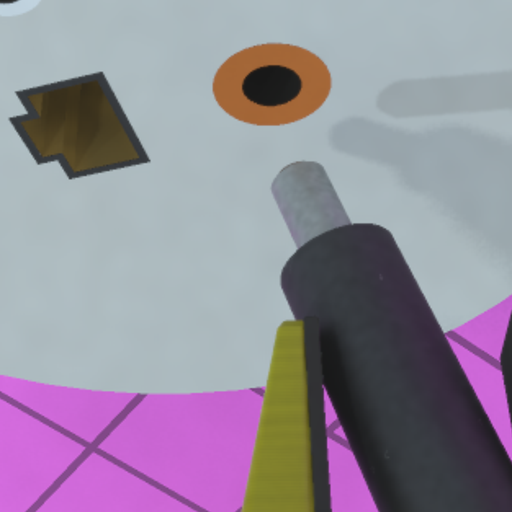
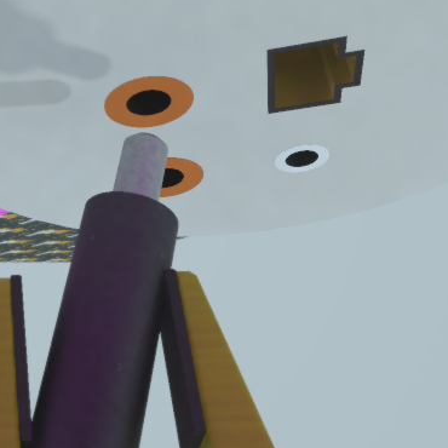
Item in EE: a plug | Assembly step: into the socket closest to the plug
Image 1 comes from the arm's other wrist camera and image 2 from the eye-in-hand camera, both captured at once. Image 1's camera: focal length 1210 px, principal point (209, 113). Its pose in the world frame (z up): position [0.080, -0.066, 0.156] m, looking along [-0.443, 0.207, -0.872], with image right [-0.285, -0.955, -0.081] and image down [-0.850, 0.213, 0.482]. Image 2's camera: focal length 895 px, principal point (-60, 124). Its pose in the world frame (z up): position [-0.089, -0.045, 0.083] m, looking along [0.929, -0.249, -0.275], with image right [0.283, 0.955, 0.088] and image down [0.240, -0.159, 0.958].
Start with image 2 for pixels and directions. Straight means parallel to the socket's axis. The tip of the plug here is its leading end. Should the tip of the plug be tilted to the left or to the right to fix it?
The tip should be tilted to the left.

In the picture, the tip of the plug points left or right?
right

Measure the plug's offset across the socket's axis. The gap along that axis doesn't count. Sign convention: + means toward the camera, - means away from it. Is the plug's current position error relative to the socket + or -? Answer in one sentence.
The error is +.

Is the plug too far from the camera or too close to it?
Too close to the camera, by 4 mm.
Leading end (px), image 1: (295, 174)
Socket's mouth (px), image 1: (271, 85)
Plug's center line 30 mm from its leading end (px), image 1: (426, 448)
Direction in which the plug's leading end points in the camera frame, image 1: [-0.30, -0.69, 0.66]
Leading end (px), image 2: (146, 141)
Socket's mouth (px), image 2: (148, 102)
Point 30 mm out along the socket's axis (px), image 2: (180, 316)
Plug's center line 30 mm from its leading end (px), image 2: (98, 369)
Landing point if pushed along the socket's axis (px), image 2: (139, 86)
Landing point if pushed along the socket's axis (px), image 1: (289, 109)
